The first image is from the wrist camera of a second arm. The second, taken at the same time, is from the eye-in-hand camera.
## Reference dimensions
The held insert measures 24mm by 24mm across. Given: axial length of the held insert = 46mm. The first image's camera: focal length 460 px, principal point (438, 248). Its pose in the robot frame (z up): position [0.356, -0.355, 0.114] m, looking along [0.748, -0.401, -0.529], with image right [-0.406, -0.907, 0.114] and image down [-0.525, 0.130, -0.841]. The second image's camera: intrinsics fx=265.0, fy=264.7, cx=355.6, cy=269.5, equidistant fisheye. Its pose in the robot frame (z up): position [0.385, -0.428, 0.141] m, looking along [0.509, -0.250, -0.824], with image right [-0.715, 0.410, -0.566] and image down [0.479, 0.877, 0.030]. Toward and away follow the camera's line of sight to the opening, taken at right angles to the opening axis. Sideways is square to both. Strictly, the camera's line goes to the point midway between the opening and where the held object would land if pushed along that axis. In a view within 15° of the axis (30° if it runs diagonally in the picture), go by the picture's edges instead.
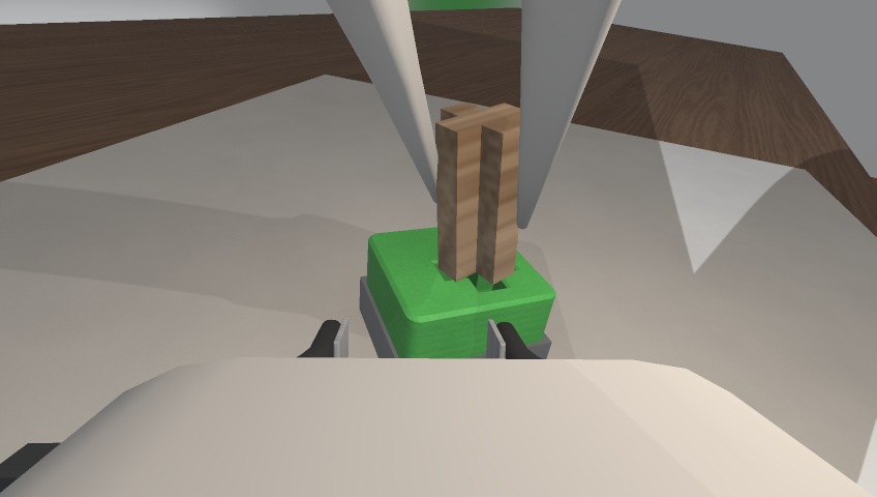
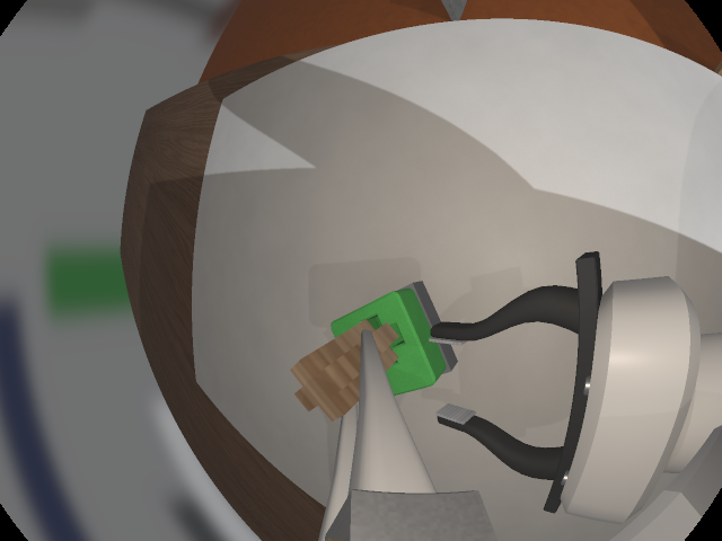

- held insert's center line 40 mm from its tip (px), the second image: (326, 384)
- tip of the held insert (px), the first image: (476, 260)
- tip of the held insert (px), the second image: (376, 343)
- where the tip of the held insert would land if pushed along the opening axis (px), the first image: (475, 265)
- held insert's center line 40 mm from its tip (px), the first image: (481, 138)
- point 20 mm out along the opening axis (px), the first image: (486, 209)
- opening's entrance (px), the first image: (475, 265)
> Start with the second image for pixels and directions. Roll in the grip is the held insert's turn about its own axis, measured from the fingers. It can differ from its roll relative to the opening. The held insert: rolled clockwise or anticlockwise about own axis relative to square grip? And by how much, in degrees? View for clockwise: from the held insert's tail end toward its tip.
clockwise, 28.9 degrees
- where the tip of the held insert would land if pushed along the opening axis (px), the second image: (378, 342)
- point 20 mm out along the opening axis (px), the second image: (354, 353)
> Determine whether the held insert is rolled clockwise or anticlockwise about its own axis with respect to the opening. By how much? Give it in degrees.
anticlockwise, 15.6 degrees
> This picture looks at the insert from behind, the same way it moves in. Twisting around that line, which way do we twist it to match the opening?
Clockwise.
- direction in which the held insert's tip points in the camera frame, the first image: [0.02, 0.82, 0.57]
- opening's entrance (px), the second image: (378, 342)
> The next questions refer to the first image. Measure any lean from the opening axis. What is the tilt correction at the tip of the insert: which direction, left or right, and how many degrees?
Left, 6.8°
